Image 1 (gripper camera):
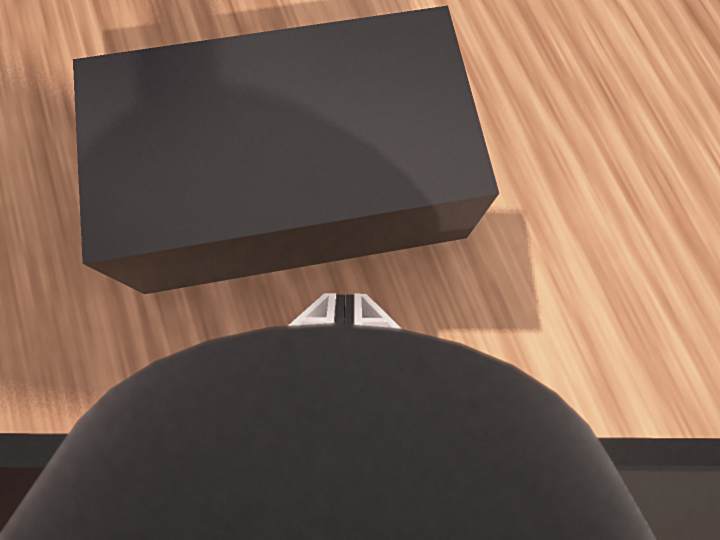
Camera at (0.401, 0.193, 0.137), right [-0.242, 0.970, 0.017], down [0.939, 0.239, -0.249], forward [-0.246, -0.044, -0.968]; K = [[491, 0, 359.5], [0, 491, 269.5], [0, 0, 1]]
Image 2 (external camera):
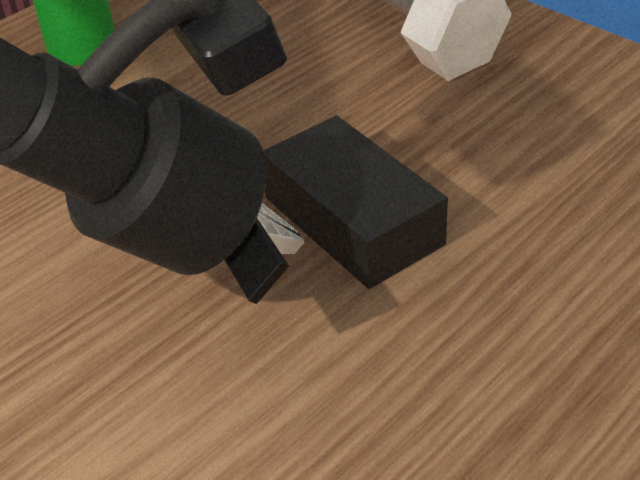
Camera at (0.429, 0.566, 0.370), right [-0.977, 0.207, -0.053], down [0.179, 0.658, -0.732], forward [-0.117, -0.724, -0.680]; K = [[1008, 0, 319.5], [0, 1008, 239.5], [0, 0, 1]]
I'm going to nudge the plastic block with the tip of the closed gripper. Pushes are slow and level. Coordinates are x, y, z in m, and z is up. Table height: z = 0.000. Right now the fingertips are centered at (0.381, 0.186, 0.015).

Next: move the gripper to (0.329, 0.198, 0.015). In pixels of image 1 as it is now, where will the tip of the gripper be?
(434, 140)

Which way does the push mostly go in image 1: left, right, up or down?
up

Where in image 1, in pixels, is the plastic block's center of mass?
(288, 157)

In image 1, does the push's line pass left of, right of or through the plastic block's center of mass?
Right of it

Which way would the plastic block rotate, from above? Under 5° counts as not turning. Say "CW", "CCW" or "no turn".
CCW

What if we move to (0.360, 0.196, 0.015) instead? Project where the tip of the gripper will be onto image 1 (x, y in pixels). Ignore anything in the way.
(401, 241)

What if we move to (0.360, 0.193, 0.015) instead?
(389, 236)
